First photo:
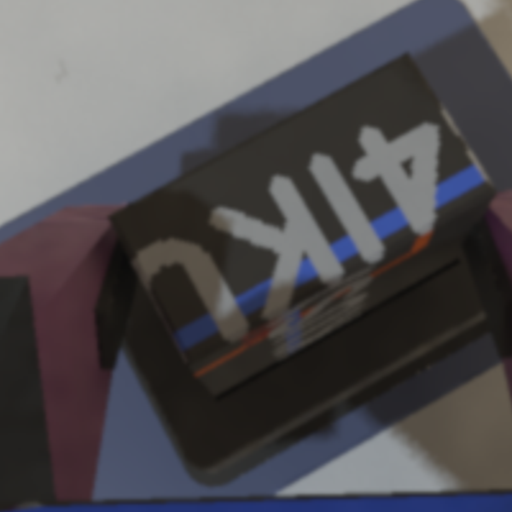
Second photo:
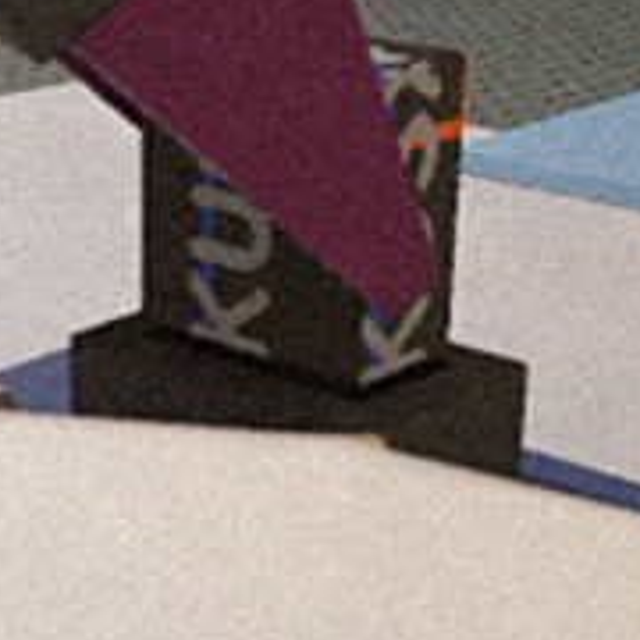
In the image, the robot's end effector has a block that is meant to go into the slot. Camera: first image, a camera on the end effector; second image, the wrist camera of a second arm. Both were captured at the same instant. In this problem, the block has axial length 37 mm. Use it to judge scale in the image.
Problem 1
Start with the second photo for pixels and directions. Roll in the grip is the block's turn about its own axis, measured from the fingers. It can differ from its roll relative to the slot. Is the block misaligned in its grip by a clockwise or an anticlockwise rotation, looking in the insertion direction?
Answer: Anticlockwise
